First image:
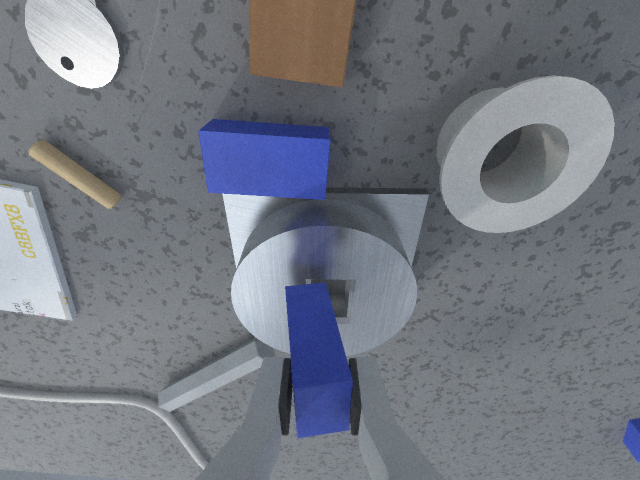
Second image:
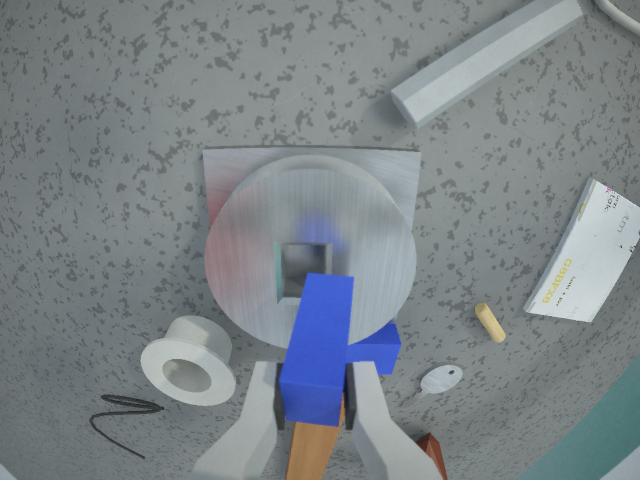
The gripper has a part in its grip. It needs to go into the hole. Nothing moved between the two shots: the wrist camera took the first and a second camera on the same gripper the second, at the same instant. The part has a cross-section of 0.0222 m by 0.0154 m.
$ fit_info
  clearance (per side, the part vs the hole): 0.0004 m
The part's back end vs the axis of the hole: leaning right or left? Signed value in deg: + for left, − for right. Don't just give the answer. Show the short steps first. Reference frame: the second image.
Tip at (330, 298)
30 mm back along its center line: (318, 368)
If it were straight, that would be at (334, 361)
The difference has a component of 15.8 px left
At about 3.52 px/mm, that's 15.8 / 3.52 = 4.5 mm
Its back end leans asin(4.5 / 30) = 9° that way, so its tip points right
=> 9
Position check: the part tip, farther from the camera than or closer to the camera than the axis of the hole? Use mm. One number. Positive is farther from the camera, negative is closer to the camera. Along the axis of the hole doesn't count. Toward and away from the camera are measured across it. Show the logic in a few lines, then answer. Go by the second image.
The second image: tip at (330, 298), hole at (303, 275)
The first image: tip at (306, 306), hole at (329, 302)
Let g be the gap along the axis, d the offset away from the second image's camera, and s the offset to the right in the second image
s ≈ 9.5 mm
In the second image it looks 7.6 mm out along the axis: 0.54 g + 0.84 d - 0.06 s = 7.6
In the first image it looks 1.1 mm out along the axis: 0.73 g - 0.69 d - 0.02 s = 1.1
Solving: g = 6.8 mm, d = 5.3 mm
=> 5.3
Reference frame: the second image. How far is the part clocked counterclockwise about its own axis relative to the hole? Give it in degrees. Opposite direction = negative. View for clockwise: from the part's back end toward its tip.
1
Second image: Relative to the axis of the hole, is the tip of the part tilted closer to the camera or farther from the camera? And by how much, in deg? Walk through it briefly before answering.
If it were straight, the part would be seen about 37° from end-on
It's seen about 43° from end-on
Its back end leans 43 - 37 = 6° farther from the camera, so its tip points closer to the camera
=> closer, 6 degrees
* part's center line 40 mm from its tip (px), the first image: (321, 401)
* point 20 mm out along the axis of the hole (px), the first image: (331, 343)
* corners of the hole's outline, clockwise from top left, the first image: (310, 282), (350, 283), (347, 321), (310, 320)
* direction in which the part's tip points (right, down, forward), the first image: [-0.15, -0.47, 0.87]
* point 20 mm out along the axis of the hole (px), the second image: (301, 310)
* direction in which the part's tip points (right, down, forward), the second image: [0.15, -0.54, 0.83]
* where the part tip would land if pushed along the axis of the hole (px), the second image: (329, 287)
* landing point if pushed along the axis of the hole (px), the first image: (306, 294)
